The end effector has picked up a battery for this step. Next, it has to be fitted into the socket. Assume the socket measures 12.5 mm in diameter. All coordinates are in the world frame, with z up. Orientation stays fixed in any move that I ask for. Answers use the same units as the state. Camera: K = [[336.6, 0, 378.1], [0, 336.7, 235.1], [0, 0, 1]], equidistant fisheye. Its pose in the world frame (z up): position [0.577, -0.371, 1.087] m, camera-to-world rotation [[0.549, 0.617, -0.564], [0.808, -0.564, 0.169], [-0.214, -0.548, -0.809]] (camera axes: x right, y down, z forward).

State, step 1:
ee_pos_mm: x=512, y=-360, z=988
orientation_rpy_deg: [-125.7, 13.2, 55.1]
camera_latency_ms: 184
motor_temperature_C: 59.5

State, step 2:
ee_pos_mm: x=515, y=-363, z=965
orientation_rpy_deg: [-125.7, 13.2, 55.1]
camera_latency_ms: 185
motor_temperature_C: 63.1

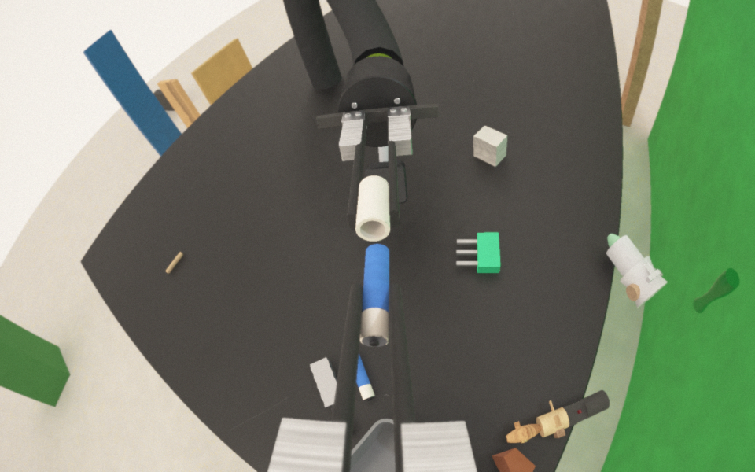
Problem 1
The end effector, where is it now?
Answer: x=515, y=-363, z=965
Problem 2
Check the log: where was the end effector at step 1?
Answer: x=512, y=-360, z=988
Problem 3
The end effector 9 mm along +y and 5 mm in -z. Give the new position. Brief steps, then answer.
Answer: Now at x=515, y=-363, z=965
Move by x=0, y=9, z=-5
x: 515 + 0 = 515
y: -363 + 9 = -354
z: 965 - 5 = 960
Answer: x=515, y=-354, z=960
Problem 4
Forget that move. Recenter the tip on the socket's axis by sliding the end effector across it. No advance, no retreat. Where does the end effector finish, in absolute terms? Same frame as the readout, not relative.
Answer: x=514, y=-366, z=962
